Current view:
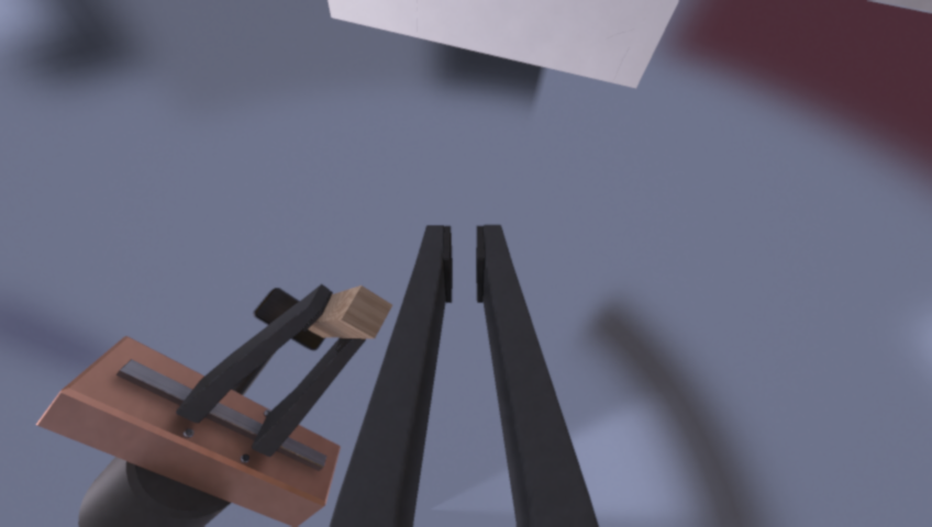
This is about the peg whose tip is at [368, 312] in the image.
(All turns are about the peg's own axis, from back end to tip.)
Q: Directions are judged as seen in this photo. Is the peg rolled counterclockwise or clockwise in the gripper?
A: counterclockwise

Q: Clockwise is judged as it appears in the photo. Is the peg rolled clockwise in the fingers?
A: no

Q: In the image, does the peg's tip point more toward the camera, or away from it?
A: toward

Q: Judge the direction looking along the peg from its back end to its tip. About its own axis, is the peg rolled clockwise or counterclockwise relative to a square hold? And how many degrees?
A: 4.2° clockwise
